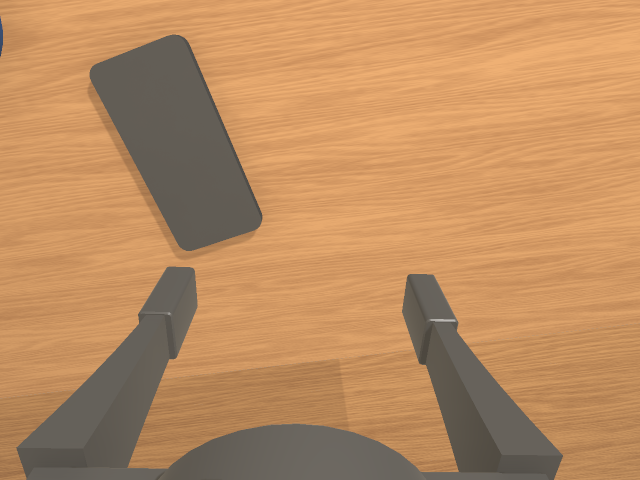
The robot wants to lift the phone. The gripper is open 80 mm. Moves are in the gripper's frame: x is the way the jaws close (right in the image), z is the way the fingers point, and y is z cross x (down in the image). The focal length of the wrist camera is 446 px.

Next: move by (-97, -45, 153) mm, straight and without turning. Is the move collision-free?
Yes

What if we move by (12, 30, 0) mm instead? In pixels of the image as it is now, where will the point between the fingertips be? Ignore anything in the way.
(327, 353)

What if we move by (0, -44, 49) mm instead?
(305, 148)
